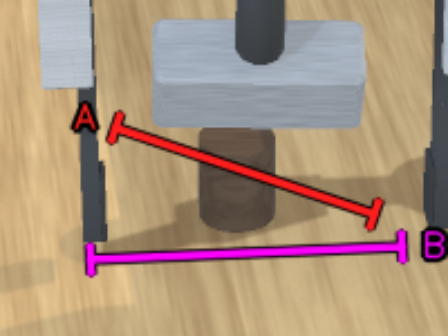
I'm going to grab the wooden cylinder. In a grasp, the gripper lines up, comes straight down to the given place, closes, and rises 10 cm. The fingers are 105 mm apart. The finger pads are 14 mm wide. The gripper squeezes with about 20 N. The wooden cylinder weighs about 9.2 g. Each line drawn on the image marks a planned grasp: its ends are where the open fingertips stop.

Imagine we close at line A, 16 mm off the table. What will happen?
It's held firmly, and lifts cleanly.
